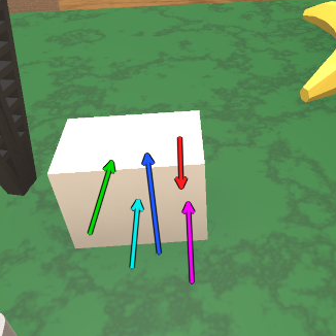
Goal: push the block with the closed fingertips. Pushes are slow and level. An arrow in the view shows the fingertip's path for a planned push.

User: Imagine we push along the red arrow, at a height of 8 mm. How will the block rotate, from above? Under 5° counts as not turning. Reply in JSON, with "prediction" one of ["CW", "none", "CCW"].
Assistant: {"prediction": "CW"}
